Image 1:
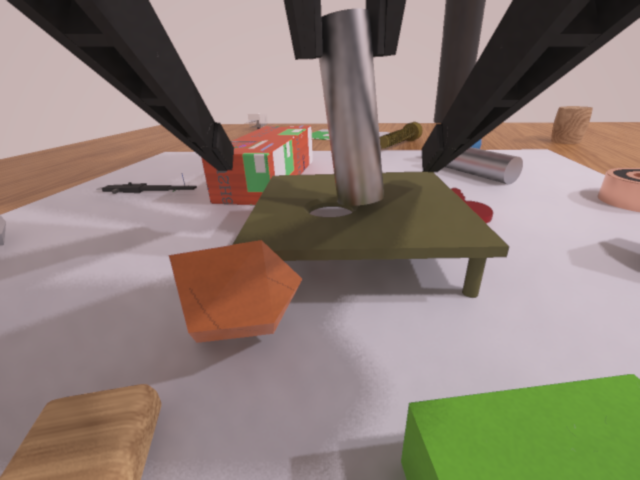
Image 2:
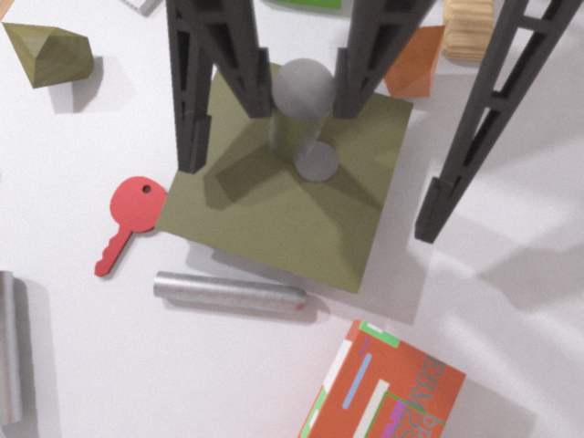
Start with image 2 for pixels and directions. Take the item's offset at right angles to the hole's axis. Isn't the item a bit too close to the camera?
No
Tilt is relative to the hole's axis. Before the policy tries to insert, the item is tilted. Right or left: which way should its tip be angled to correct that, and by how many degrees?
Right, 5 degrees
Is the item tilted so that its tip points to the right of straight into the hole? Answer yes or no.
no
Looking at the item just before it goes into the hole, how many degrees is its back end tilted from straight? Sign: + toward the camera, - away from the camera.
+8°
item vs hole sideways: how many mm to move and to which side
10.2 mm, right
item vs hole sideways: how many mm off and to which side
10.2 mm, left
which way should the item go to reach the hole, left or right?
right
